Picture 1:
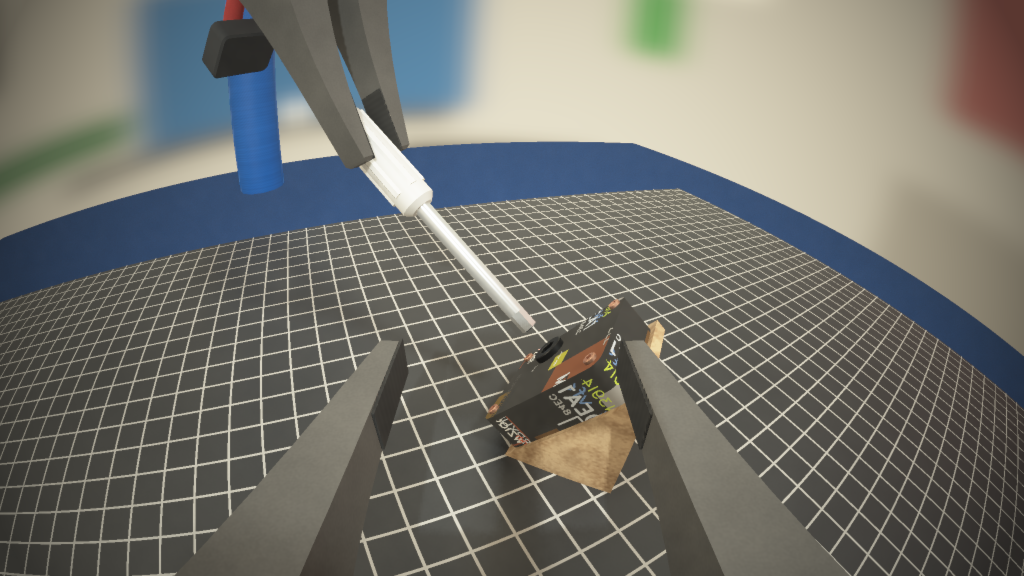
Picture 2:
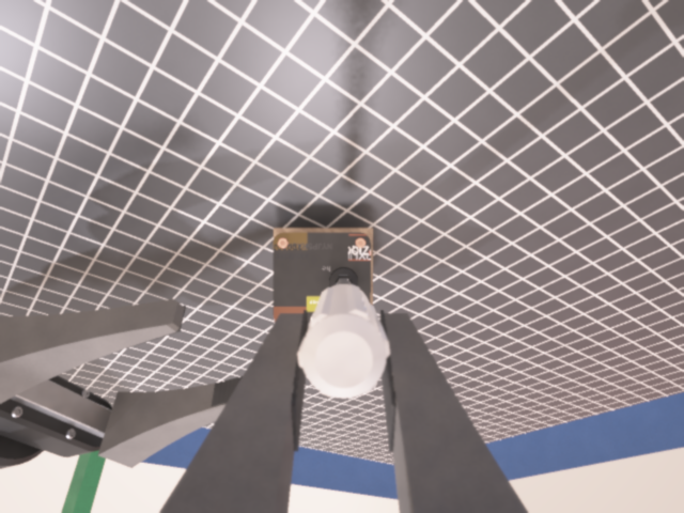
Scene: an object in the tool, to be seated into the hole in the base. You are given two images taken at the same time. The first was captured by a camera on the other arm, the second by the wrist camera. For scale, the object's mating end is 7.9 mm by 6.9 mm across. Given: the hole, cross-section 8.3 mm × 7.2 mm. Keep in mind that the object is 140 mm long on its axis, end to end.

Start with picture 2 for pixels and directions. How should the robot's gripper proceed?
It's lined up and straight, so push it straight in.
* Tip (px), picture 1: (529, 328)
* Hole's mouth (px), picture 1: (546, 347)
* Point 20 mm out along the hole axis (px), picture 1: (518, 316)
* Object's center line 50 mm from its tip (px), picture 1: (457, 247)
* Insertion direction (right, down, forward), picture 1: [0.66, 0.74, 0.07]
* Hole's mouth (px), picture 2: (343, 282)
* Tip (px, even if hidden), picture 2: (343, 285)
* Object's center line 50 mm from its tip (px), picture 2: (343, 298)
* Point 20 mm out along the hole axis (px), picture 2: (343, 286)
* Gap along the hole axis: 12.2 mm
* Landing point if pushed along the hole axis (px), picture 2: (343, 282)
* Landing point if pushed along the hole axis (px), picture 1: (546, 347)
